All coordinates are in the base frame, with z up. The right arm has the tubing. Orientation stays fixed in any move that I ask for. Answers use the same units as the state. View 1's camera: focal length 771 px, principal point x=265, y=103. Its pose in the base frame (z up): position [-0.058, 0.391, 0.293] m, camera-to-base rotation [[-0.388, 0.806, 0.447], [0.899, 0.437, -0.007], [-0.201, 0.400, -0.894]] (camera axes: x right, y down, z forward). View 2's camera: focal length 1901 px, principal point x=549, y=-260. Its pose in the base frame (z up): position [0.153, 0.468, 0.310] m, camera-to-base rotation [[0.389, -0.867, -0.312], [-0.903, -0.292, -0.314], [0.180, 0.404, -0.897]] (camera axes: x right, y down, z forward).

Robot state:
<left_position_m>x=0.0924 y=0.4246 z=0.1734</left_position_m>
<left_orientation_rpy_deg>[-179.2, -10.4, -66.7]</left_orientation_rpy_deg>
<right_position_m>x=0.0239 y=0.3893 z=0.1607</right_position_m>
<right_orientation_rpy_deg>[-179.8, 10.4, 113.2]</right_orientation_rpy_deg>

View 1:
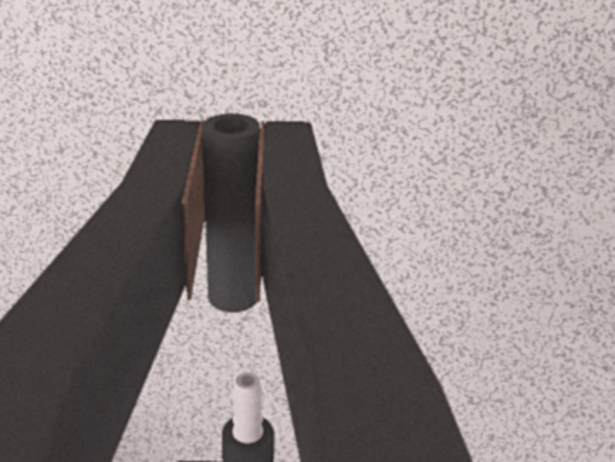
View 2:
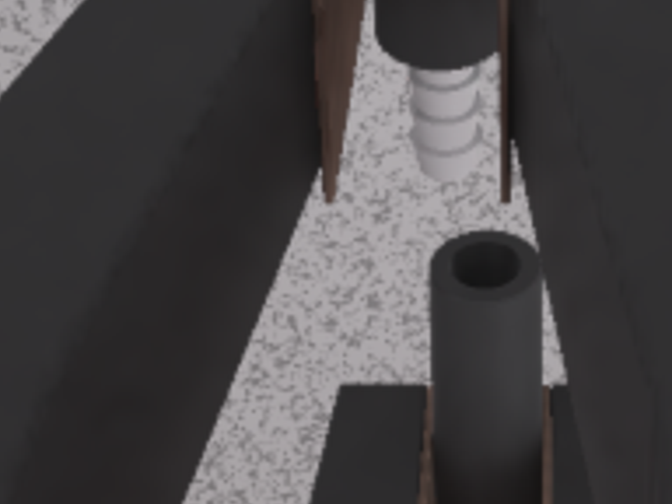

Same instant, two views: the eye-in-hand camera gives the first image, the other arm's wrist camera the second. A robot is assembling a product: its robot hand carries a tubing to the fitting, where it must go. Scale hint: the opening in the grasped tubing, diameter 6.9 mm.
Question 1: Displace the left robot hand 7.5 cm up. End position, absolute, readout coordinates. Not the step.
x=0.0924 y=0.4246 z=0.2484
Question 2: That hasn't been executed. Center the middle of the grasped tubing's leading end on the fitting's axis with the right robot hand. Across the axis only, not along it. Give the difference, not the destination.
x=-0.0018 y=0.0036 z=0.0051
